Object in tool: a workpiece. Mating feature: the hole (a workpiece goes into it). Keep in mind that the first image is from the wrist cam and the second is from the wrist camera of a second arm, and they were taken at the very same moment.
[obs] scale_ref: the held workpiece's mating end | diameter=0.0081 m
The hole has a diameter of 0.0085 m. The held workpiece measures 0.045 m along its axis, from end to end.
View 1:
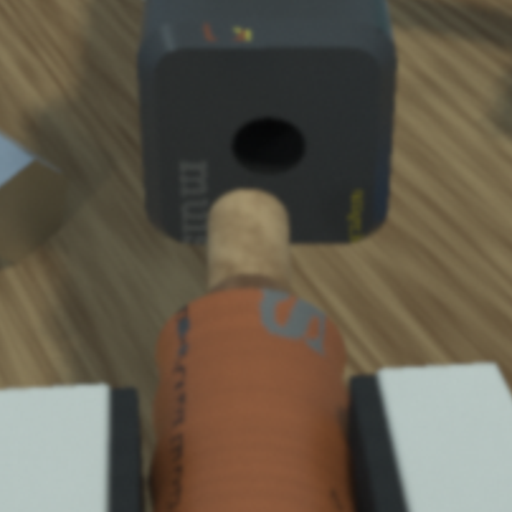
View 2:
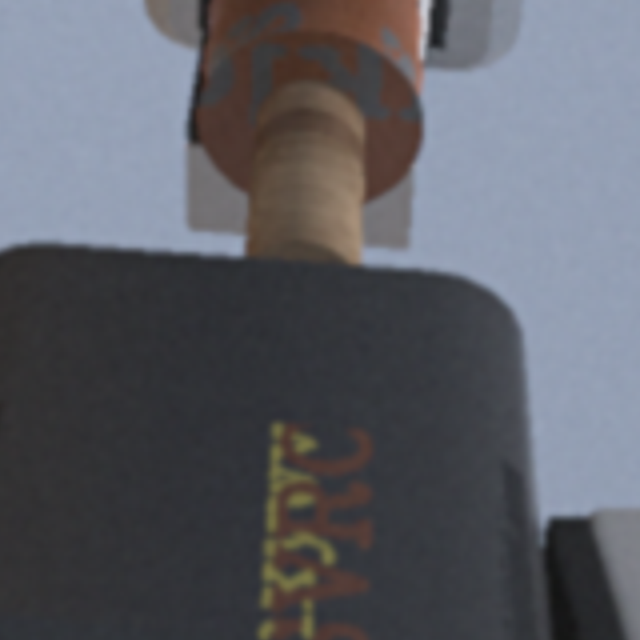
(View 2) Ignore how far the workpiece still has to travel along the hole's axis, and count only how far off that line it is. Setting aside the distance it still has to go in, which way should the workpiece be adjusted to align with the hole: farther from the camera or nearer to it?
Nearer

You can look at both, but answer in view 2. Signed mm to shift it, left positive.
3 mm
